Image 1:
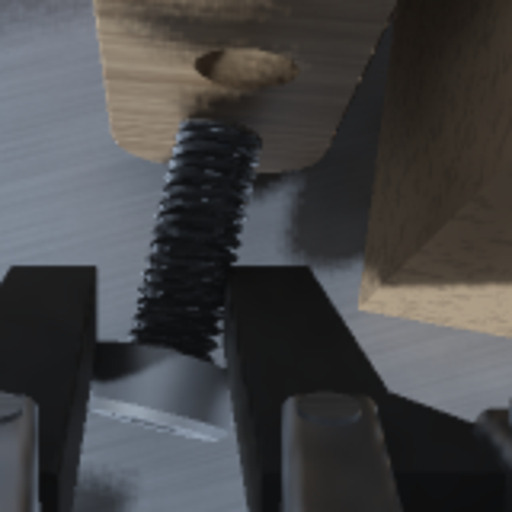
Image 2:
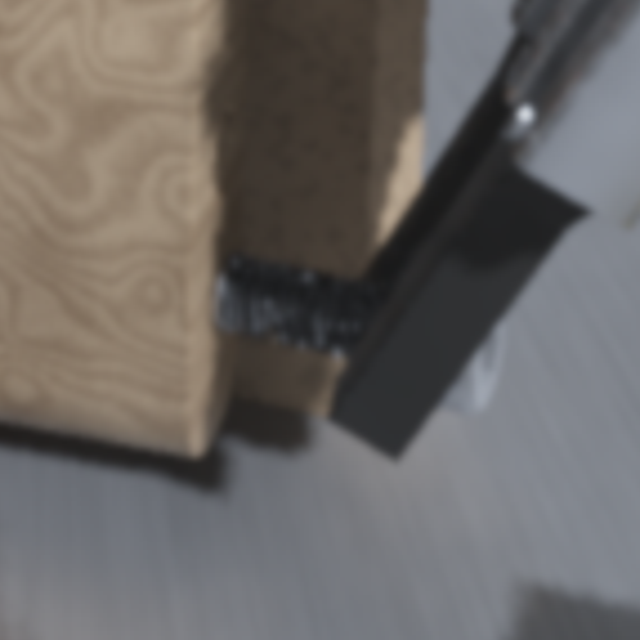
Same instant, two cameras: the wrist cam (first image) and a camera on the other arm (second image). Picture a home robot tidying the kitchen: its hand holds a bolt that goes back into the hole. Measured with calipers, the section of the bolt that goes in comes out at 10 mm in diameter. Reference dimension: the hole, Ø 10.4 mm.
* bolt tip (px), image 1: [220, 132]
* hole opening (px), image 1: [246, 69]
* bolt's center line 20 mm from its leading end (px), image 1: [180, 306]
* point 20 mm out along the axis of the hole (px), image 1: [232, 270]
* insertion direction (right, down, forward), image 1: [0.09, -0.94, 0.33]
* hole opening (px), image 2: [223, 154]
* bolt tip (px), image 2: [227, 289]
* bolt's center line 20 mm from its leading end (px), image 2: [385, 326]
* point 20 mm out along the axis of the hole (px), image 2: [388, 176]
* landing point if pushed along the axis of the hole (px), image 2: [217, 288]
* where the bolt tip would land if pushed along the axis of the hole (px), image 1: [221, 121]
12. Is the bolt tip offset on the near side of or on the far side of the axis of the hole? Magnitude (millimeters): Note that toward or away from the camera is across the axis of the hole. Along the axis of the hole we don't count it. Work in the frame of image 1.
far side, 17 mm
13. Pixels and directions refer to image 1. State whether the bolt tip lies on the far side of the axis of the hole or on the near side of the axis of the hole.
far side
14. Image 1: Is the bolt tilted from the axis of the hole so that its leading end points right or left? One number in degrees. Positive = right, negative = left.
+8.2
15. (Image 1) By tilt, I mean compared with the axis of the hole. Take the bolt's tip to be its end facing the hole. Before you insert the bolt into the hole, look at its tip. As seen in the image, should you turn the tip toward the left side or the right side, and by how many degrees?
The left side, 8.2 degrees
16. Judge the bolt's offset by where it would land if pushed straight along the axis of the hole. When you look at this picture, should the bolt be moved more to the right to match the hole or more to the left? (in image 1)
right
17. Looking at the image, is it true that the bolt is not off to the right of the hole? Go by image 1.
Yes
